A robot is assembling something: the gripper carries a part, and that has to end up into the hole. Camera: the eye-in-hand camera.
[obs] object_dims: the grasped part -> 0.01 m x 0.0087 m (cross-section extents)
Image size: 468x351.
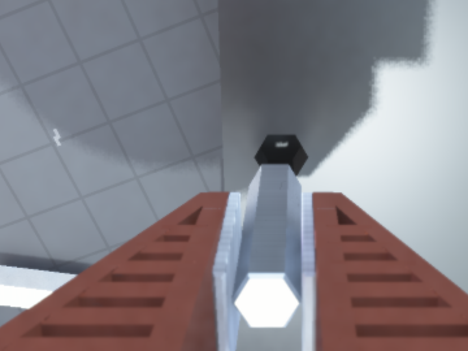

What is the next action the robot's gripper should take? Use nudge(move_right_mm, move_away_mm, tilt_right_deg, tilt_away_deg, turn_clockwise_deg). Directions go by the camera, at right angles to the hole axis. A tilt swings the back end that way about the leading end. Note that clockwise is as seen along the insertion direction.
nudge(1.4, -2.6, 2, 0, 1)

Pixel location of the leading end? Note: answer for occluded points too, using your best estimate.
(275, 184)

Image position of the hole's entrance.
(281, 157)

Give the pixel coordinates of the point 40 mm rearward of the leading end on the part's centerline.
(267, 287)

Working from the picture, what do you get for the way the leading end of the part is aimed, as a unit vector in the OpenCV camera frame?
[0.00, -0.44, 0.90]

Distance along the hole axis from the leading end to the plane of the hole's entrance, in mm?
8.0 mm

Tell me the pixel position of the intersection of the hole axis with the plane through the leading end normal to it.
(282, 171)

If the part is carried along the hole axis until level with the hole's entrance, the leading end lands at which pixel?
(274, 170)
